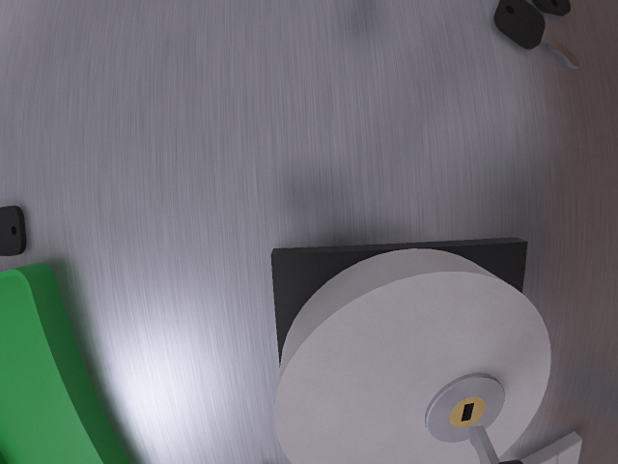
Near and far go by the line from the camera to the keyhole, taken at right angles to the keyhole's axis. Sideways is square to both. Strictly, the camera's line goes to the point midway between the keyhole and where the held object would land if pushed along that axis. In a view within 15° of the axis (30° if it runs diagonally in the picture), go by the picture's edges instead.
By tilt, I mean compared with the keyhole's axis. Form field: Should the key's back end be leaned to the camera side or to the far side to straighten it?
The back end should be leaned 6° to the far side.
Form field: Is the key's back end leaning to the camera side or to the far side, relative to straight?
The back end leans 6° to the camera side.
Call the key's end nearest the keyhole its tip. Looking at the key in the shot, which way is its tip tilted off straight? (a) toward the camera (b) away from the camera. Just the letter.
b
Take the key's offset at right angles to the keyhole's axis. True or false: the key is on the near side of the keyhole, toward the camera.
True
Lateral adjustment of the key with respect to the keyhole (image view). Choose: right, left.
Right
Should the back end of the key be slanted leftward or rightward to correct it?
It should be slanted rightward.
